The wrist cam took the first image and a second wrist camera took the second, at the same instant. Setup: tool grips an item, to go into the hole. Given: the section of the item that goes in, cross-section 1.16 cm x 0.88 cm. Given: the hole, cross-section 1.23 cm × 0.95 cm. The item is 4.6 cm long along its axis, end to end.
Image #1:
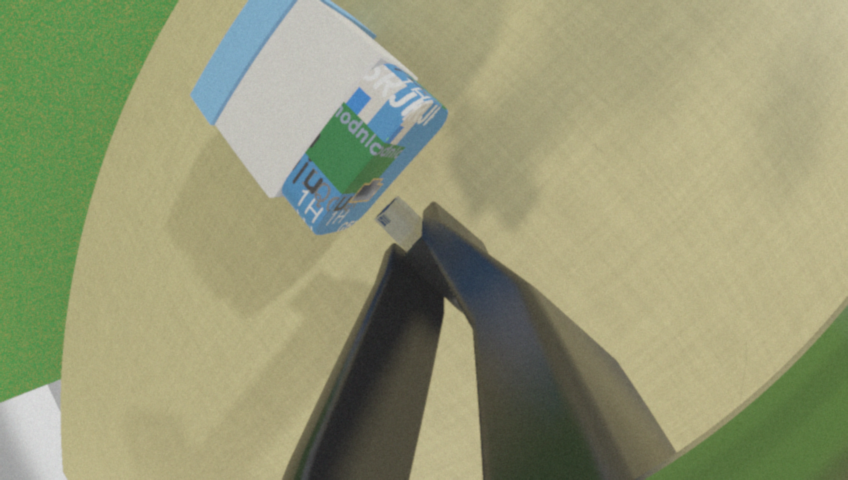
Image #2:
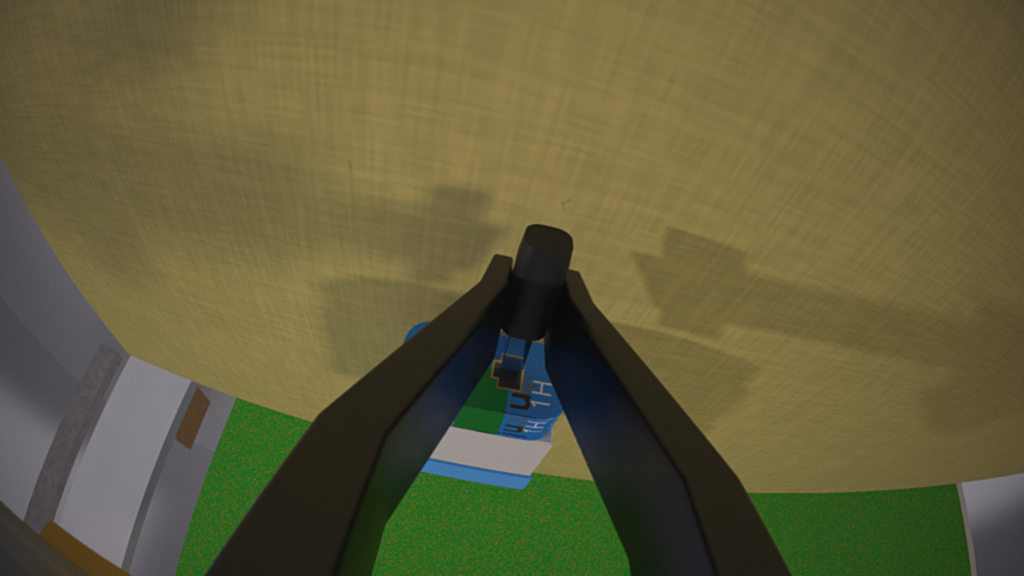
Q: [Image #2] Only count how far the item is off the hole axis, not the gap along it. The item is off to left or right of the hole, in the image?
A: Left
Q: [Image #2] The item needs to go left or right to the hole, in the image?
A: Right
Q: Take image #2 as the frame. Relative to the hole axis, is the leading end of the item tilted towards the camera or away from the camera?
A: Towards
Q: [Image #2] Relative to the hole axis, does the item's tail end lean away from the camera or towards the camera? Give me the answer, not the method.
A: Away
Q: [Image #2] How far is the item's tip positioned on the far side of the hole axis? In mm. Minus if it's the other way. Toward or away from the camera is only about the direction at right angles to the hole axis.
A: 1
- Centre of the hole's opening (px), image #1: (366,192)
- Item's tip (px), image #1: (385,208)
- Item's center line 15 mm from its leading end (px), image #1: (418,240)
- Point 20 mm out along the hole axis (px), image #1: (406,236)
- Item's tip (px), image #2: (513,356)
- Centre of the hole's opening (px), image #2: (511,372)
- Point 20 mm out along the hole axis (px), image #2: (522,340)
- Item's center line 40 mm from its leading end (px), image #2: (543,257)
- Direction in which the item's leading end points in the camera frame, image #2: [-0.21, 0.76, 0.62]
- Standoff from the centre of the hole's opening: 8 mm
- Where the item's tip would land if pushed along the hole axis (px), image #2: (508,369)
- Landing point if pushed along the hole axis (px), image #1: (369,190)
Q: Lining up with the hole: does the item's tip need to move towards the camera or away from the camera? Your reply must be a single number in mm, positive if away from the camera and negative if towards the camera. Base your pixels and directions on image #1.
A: -1
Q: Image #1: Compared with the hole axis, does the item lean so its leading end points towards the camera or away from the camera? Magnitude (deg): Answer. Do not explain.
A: Towards, 11 deg
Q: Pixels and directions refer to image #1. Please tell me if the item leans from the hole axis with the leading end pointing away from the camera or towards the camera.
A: Towards
